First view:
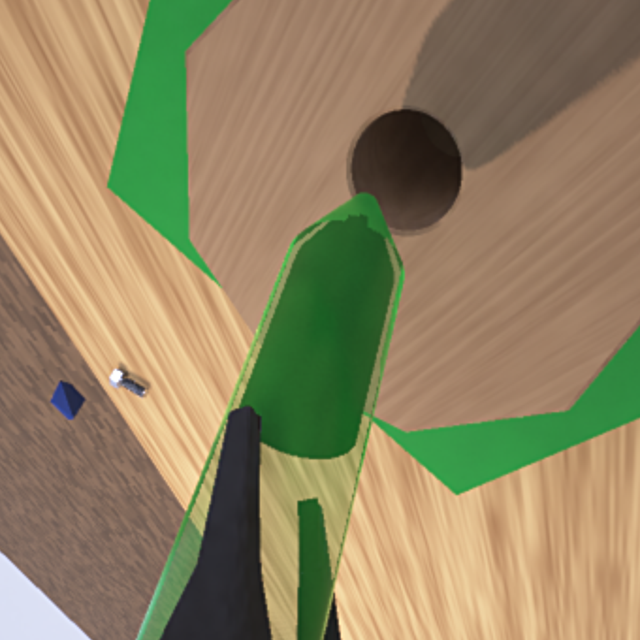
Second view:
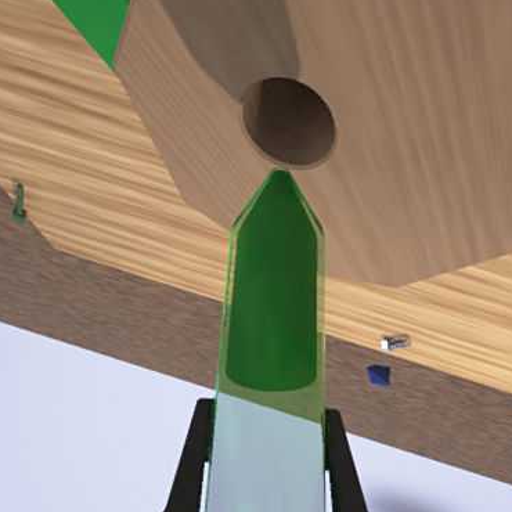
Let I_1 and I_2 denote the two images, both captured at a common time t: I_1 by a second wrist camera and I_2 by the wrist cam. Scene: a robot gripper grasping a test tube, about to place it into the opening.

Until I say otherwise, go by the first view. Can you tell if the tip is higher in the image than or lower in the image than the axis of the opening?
lower
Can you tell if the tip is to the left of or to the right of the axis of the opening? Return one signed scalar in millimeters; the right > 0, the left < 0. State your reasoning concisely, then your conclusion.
Tip at (364, 205), opening at (402, 176)
Gap along the axis ≈ 10.9 mm
Pushed straight in, it lands at (381, 187)
Its miss has a component of 19.1 px to the left
Scale that way ≈ 3.86 px/mm
Offset = 19.1 / 3.86 = 4.9 mm
=> -4.9
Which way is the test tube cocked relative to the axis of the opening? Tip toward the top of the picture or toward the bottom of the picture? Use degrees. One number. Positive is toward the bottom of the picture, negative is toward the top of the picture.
-10
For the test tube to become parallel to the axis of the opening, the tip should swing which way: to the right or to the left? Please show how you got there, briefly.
Tip at (364, 205)
50 mm back along its center line: (316, 362)
If it were straight, that would be at (258, 315)
The difference has a component of 55.7 px to the right
At about 4.79 px/mm, that's 55.7 / 4.79 = 11.6 mm
Its back end leans asin(11.6 / 50) = 13° that way, so its tip points to the left
=> right
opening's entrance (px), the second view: (287, 128)
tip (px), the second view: (280, 176)
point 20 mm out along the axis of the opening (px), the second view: (266, 185)
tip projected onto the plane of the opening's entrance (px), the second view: (290, 147)
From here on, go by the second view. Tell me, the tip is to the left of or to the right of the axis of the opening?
right
